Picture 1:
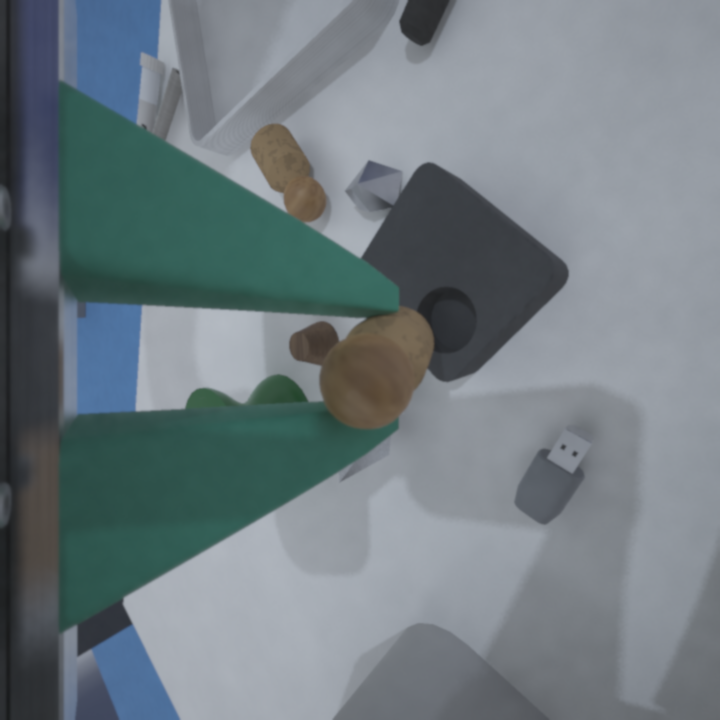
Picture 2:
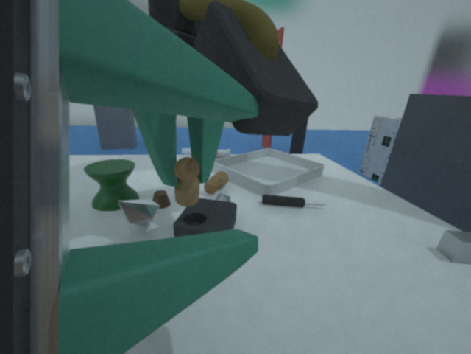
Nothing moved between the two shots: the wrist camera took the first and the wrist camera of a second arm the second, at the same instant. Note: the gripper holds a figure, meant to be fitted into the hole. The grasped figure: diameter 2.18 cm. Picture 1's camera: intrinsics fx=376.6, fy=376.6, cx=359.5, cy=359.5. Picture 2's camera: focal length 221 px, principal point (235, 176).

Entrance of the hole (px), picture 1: (444, 320)
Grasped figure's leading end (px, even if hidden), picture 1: (396, 342)
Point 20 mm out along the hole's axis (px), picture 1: (412, 323)
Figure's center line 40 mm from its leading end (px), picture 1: (362, 385)
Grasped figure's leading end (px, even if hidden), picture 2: (187, 197)
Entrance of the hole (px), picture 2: (195, 218)
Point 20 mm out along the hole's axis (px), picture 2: (194, 200)
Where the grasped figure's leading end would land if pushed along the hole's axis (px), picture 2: (187, 218)
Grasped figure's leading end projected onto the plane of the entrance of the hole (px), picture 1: (433, 337)
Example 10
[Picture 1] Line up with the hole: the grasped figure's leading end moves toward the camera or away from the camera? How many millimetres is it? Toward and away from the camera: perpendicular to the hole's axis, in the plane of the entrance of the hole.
Toward, 4.7 mm
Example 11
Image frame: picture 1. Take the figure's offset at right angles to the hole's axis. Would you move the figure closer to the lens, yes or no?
Yes
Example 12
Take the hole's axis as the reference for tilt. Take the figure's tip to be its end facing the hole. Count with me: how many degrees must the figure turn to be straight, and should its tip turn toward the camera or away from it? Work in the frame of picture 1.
23 degrees, toward the camera.
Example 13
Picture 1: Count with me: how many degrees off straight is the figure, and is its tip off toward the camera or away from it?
23 degrees, away from the camera.
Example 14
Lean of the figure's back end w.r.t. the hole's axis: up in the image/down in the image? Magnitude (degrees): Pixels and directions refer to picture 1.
Down, 10 degrees
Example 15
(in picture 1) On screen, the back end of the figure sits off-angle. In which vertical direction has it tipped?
Down
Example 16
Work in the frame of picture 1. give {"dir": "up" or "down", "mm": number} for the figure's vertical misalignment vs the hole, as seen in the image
{"dir": "down", "mm": 5.2}
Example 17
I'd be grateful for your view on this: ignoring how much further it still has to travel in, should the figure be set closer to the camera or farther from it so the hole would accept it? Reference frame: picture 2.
closer
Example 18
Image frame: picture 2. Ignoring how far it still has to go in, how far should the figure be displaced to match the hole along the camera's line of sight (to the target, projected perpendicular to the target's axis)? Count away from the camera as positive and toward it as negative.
-1.7 mm
